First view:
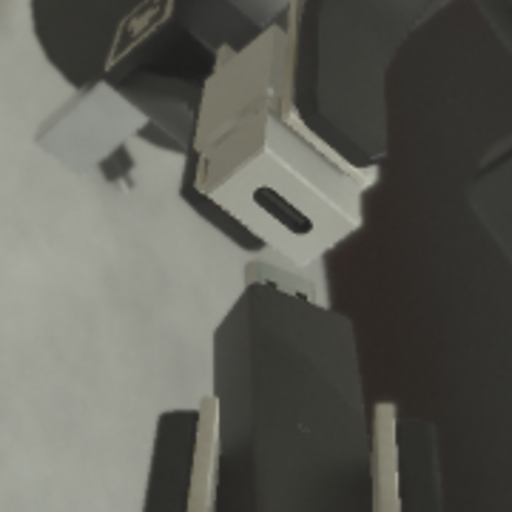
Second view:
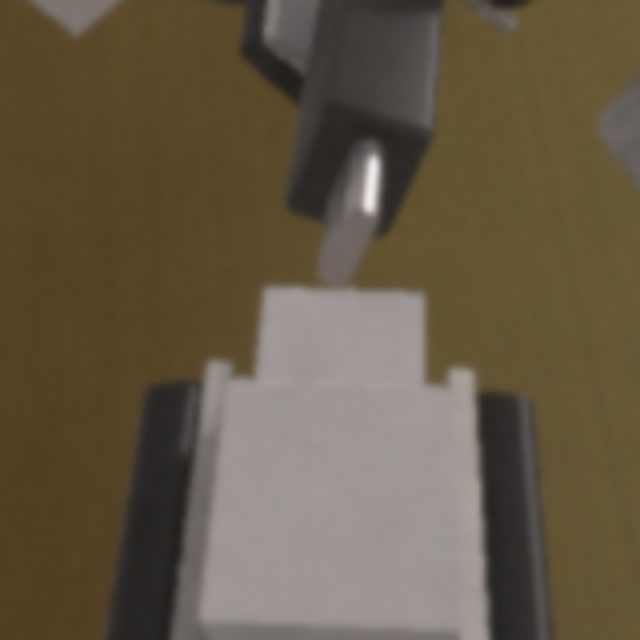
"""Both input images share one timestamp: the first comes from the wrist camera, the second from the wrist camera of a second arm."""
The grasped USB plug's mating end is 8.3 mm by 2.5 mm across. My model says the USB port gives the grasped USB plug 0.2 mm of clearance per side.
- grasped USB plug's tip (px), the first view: (279, 276)
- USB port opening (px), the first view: (282, 211)
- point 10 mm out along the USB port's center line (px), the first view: (278, 272)
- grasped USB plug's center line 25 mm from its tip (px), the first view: (292, 476)
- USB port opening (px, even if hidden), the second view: (341, 375)
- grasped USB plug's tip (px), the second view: (347, 251)
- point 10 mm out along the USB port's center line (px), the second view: (345, 258)
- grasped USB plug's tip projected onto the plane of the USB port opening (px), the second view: (342, 375)
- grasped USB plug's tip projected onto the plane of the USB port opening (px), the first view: (283, 210)
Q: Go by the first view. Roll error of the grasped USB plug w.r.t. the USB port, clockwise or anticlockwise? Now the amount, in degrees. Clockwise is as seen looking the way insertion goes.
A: anticlockwise, 15°
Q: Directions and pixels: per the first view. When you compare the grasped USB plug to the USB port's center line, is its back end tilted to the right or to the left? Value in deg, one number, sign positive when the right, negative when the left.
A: 5
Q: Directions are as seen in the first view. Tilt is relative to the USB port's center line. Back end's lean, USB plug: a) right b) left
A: a
